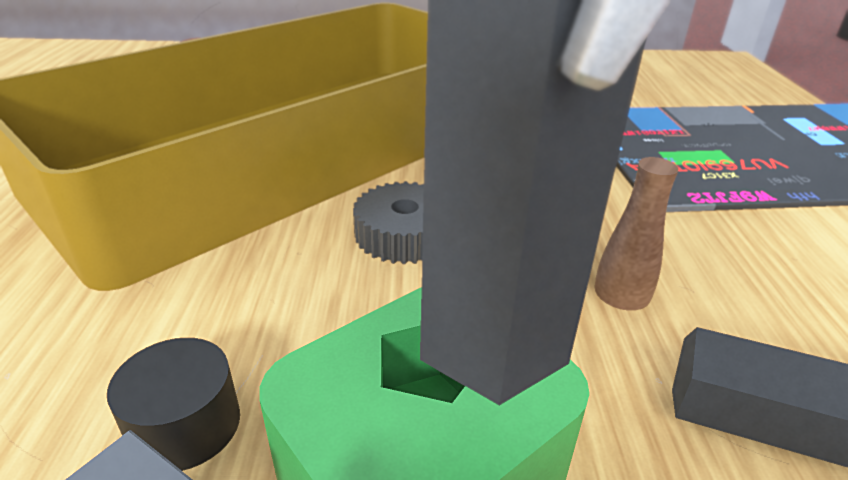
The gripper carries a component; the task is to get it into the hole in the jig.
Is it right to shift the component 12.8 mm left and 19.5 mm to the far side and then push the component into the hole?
Not yet. Turn the component 22° counterclockwise, as seen from its rear end. Then make that move, and slide it straight in.

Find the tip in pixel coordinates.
x=492, y=344

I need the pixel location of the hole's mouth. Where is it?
x=428, y=358

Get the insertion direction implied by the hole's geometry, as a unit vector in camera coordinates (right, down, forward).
[-0.02, 0.82, 0.57]

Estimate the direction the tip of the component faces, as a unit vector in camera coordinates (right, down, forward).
[-0.02, 0.82, 0.57]

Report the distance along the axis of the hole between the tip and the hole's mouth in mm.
25.9 mm

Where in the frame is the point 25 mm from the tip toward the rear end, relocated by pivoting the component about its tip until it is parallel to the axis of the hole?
x=506, y=230

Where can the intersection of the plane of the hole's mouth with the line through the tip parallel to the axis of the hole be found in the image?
x=481, y=433

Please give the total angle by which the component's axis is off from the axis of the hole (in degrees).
0°
